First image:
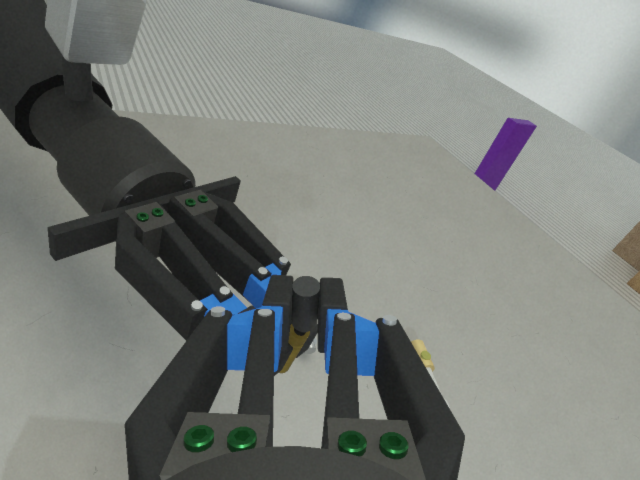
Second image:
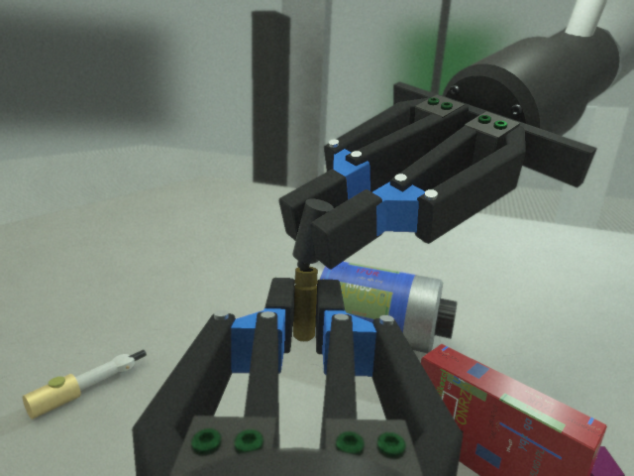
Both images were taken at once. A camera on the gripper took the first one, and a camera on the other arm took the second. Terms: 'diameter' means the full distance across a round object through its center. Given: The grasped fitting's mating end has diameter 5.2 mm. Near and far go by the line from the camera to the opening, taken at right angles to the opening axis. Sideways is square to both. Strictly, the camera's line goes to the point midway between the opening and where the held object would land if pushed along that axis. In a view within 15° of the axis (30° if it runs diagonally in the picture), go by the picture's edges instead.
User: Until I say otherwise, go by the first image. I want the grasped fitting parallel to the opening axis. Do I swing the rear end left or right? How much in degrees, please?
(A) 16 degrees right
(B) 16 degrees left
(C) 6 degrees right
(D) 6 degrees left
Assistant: A

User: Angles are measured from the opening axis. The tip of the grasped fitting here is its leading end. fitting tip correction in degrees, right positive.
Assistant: -16

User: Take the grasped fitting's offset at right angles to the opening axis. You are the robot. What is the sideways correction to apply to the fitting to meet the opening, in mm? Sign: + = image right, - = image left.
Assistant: -1 mm

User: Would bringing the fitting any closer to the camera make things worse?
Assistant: No

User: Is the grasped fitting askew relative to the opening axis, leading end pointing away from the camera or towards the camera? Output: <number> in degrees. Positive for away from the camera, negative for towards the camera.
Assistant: 7
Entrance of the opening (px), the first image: [299, 330]
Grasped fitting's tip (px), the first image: [303, 328]
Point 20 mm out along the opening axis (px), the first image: [315, 303]
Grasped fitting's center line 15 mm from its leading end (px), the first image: [305, 306]
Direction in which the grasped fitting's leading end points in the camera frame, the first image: [-0.07, 0.74, 0.67]
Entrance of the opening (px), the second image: [306, 269]
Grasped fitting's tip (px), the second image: [302, 266]
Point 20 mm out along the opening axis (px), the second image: [308, 222]
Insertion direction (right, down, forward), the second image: [-0.05, 0.97, 0.24]
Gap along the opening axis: 1 mm
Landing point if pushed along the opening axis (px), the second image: [302, 269]
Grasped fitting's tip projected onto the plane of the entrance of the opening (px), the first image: [303, 329]
